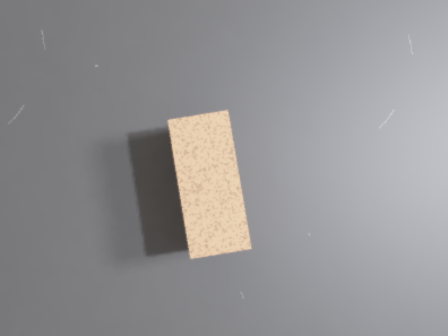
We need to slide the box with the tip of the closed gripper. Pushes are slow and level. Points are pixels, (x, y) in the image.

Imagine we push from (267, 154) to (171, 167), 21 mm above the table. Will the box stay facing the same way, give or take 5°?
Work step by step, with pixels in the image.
In the image, it goes mostly left.
The center of mass is at (207, 184).
The push's line passes above the center of mass.
Pushing left, above the center of mass, turns it counterclockwise.
Answer: No.
